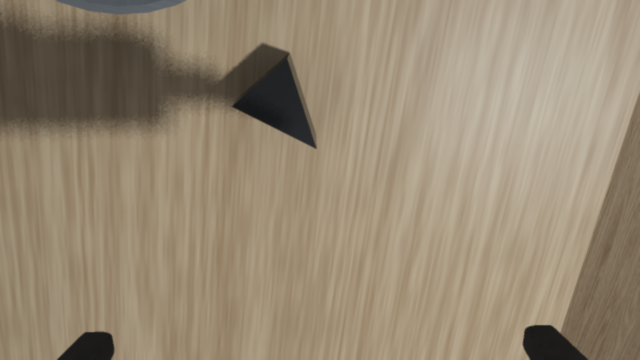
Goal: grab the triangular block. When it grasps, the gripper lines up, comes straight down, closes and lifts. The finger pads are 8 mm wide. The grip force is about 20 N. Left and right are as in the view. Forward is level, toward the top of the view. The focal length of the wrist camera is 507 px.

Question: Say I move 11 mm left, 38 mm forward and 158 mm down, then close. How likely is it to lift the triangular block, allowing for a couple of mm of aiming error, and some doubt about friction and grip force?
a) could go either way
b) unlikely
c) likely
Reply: a

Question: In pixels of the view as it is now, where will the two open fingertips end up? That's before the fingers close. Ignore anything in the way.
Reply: (193, 88) and (394, 85)

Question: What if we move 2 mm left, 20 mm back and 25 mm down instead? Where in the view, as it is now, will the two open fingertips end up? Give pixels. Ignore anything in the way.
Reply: (145, 345) and (478, 340)
